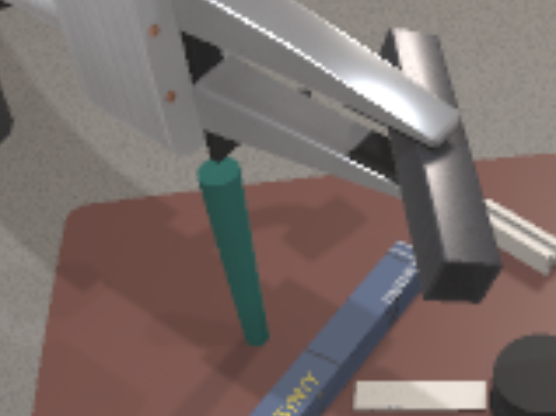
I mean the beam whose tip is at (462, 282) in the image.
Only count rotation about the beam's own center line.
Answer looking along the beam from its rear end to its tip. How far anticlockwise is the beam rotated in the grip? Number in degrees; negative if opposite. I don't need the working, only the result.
19.0
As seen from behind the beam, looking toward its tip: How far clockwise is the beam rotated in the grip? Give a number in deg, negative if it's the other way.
-19.0
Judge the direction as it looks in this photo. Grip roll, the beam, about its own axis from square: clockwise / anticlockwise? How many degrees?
19.0° clockwise
